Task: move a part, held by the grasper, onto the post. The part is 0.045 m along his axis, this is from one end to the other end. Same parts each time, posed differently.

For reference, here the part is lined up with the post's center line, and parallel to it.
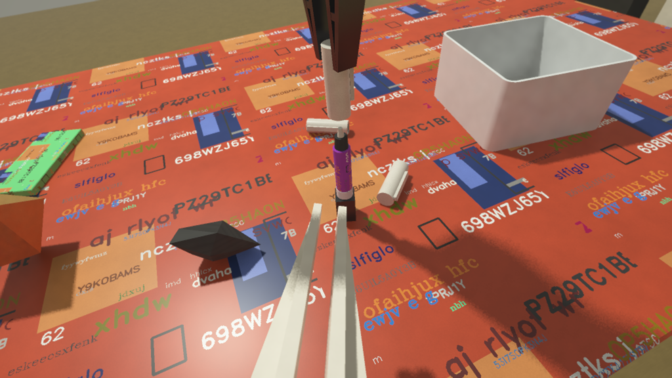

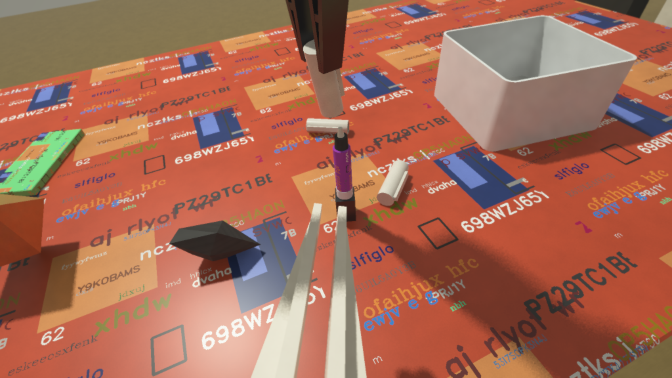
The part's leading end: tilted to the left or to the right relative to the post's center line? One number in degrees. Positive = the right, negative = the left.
+7

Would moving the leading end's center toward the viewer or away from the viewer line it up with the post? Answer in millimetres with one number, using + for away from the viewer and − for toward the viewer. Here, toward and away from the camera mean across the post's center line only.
-4.6

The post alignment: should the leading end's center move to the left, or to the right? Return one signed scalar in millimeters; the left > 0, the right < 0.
-4.4

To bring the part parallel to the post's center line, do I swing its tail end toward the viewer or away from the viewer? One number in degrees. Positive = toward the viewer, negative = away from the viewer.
-9

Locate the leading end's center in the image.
[332, 110]

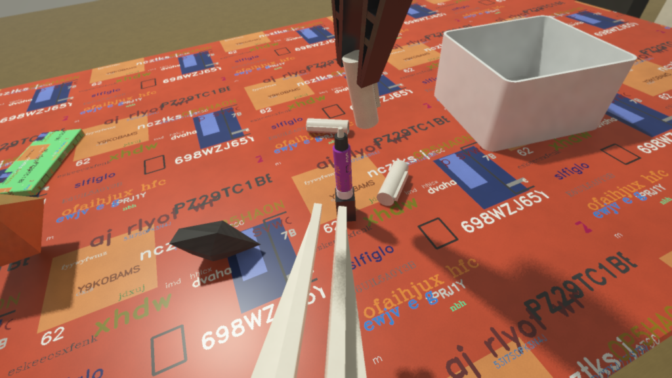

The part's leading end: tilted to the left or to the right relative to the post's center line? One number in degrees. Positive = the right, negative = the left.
+8

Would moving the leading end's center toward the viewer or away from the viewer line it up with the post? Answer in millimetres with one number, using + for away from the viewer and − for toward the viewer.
-0.9

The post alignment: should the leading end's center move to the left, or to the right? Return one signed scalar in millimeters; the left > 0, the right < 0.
+17.8

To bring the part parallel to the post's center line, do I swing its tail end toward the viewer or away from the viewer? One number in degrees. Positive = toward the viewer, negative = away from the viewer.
-1

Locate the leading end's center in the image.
[367, 122]

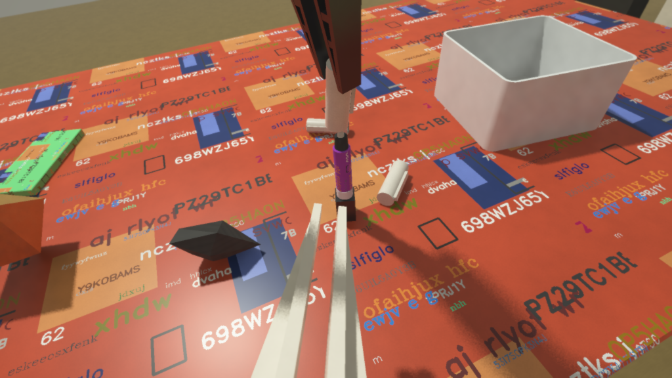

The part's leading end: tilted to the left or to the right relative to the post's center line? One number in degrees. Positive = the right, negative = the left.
-6

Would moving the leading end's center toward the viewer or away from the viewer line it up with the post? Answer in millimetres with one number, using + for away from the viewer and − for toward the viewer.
+1.2

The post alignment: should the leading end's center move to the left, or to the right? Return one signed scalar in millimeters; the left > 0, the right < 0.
-2.2

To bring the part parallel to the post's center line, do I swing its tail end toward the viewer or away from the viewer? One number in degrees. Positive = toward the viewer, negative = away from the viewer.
-11

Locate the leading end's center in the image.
[336, 124]

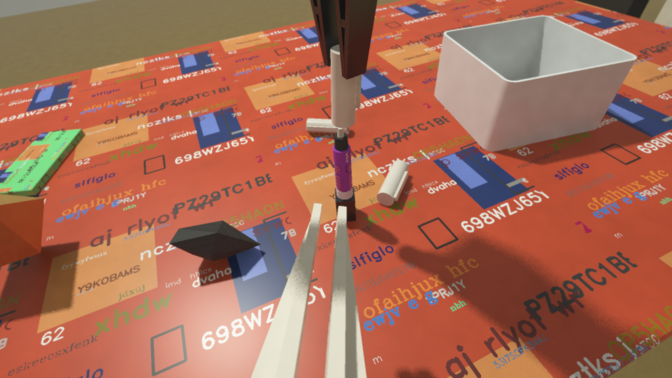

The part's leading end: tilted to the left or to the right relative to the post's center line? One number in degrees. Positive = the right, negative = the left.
-4

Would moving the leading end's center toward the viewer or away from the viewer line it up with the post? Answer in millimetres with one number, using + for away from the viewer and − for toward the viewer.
+6.3

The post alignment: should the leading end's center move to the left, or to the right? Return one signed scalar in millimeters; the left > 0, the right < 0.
+2.3

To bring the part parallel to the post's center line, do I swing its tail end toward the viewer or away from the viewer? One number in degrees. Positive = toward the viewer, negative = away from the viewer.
+1

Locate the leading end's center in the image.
[343, 121]

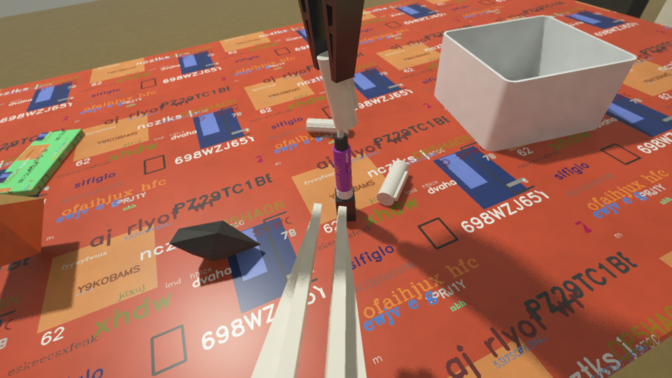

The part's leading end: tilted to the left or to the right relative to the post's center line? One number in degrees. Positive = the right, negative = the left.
+9

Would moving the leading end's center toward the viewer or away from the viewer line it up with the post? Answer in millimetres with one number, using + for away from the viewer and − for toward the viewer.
+4.3

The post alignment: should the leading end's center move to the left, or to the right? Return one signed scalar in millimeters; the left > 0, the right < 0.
+4.0

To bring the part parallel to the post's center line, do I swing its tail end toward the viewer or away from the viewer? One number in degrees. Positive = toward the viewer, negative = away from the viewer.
+4

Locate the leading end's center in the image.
[346, 124]

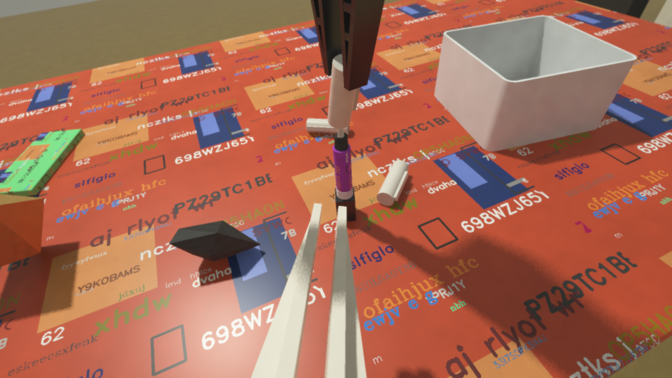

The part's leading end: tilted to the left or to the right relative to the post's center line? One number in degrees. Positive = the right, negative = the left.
-8

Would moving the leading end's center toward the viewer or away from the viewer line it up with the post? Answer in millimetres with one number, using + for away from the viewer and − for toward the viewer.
-1.4

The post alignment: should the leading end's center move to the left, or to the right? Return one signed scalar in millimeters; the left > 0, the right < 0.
-0.5

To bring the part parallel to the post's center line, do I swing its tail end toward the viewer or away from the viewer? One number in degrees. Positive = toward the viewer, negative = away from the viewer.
-14

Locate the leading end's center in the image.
[338, 120]

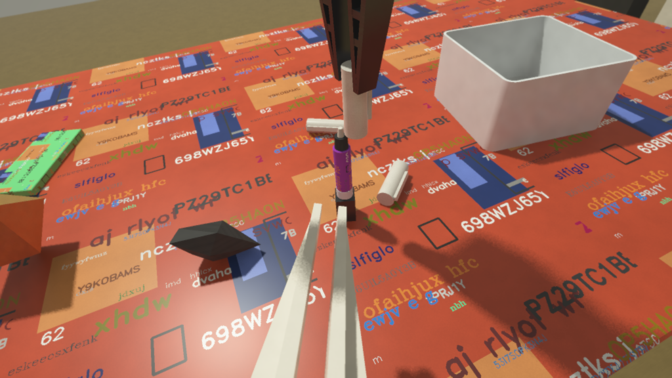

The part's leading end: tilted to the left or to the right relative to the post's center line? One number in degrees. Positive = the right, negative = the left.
0

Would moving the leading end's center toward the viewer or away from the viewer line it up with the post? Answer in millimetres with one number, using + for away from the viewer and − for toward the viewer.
+6.6

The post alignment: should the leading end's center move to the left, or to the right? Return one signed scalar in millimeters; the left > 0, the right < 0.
+10.1

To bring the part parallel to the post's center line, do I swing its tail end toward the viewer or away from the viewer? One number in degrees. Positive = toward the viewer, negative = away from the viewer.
0

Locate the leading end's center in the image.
[356, 132]
